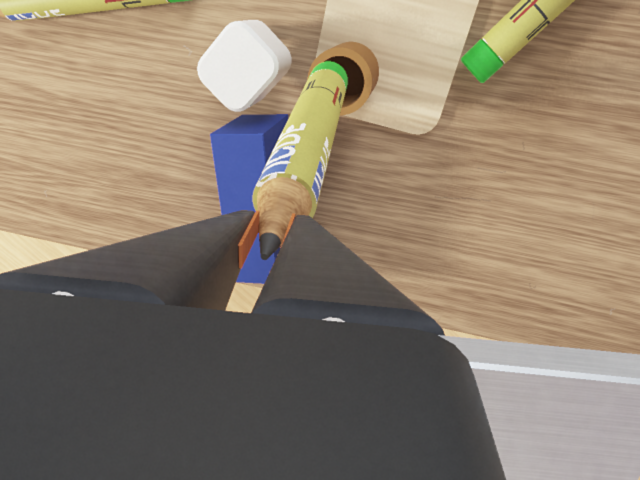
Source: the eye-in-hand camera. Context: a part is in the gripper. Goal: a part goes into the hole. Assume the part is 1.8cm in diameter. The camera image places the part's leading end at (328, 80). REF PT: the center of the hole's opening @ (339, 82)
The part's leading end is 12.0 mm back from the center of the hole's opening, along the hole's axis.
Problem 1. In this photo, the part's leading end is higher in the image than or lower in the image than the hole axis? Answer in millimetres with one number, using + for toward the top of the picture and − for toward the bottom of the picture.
2.4
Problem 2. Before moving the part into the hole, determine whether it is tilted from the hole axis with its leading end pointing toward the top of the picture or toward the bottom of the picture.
Up
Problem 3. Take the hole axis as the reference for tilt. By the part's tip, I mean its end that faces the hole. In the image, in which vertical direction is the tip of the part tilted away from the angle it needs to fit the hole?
Up
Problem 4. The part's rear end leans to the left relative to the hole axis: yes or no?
No
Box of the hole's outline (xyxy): [314, 55, 364, 107]
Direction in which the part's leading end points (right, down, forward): [0.12, -0.55, 0.83]
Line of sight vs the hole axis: 12 degrees
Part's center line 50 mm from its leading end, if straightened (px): (305, 98)
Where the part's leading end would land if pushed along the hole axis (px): (333, 77)
